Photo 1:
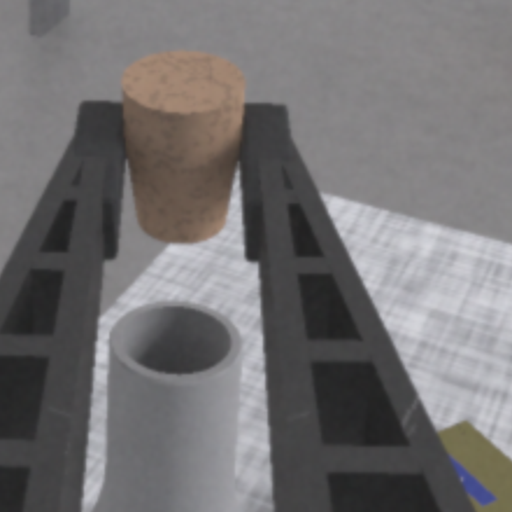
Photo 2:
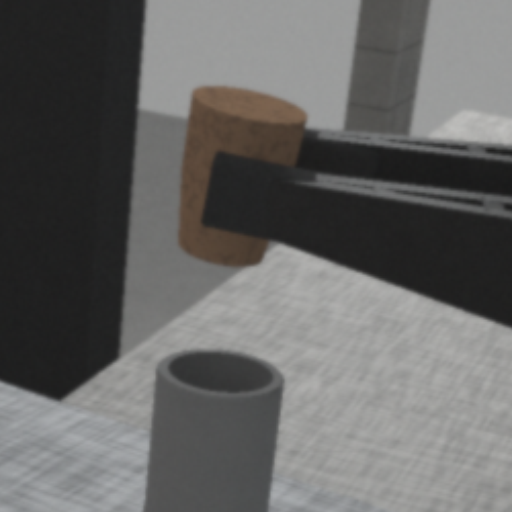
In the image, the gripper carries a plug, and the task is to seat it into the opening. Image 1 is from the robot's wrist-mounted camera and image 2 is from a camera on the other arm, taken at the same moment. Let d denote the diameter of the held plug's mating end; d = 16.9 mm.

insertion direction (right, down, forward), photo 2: [-0.12, 0.90, 0.42]
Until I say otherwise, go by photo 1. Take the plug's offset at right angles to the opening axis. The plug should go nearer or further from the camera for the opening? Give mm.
Nearer, 2.1 mm.
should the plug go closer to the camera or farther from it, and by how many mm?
closer to the camera, 2.1 mm
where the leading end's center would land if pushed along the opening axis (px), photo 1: (176, 330)
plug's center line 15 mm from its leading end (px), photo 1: (182, 132)
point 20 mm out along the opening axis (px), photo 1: (181, 227)
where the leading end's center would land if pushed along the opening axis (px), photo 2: (208, 370)
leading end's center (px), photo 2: (220, 250)
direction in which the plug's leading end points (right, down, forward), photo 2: [-0.21, 0.87, 0.44]
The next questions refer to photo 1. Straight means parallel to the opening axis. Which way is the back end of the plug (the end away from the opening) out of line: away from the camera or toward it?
Toward it
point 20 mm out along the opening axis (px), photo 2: (233, 255)
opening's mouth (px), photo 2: (220, 371)
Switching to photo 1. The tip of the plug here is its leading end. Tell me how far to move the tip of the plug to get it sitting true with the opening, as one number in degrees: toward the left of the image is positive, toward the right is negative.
2°
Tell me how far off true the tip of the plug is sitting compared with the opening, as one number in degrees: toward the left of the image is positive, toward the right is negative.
-2°
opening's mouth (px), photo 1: (176, 338)
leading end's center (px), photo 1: (181, 216)
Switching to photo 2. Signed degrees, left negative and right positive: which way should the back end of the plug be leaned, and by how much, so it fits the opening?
-5°
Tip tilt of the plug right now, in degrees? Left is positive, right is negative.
+5°
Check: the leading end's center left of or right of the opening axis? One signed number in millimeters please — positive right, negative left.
-2.1
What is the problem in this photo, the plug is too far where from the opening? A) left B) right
A
